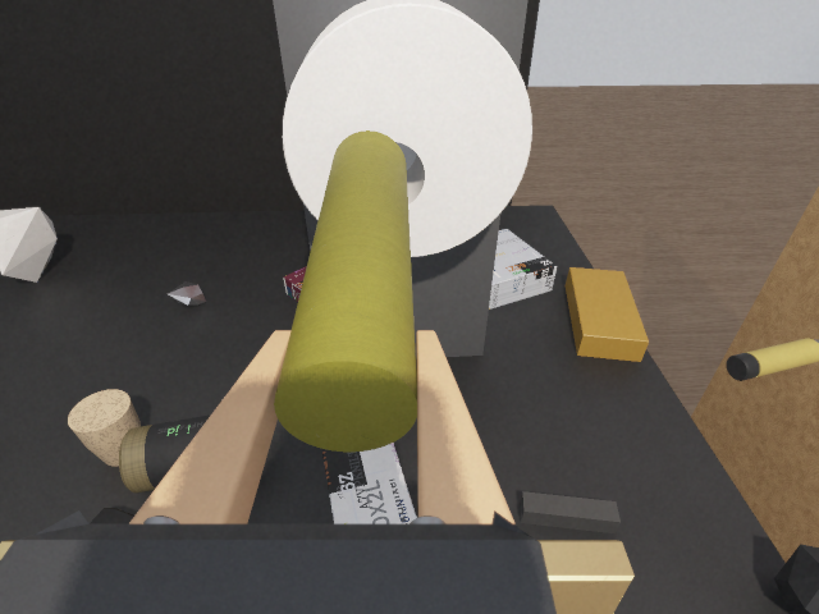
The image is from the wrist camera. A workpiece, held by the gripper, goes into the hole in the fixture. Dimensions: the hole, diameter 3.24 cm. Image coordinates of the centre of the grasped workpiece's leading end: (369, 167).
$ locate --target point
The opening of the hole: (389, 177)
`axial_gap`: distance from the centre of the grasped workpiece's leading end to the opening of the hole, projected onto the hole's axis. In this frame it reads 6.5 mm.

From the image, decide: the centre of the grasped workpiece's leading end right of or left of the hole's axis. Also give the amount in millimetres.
Left, 8.6 mm

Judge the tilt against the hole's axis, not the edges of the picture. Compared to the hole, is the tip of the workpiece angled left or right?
Right.

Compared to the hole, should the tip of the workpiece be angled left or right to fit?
Left.

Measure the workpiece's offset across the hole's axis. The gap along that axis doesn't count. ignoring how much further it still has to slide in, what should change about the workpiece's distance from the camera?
make it farther

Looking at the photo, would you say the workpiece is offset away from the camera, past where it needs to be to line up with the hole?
No

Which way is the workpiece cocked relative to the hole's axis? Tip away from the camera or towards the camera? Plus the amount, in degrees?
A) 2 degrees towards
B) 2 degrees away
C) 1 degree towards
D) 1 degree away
A

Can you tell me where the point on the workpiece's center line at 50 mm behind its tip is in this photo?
(364, 225)

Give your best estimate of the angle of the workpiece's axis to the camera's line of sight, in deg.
23 degrees

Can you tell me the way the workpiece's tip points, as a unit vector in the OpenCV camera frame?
[-0.03, -0.65, 0.76]

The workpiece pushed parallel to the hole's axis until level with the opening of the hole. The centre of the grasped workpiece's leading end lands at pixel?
(369, 162)
